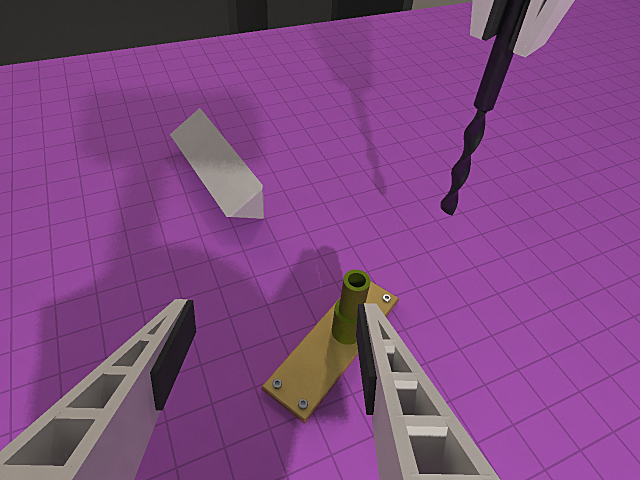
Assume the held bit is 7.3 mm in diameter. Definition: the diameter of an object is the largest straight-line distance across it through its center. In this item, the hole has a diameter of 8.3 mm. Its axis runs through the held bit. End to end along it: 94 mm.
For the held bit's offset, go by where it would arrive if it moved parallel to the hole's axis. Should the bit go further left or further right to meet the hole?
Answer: left

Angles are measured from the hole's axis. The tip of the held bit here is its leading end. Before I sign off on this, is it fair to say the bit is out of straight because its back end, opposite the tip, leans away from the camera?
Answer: Yes

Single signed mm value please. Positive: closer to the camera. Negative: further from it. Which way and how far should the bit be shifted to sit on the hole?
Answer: 33.1

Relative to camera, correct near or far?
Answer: Near
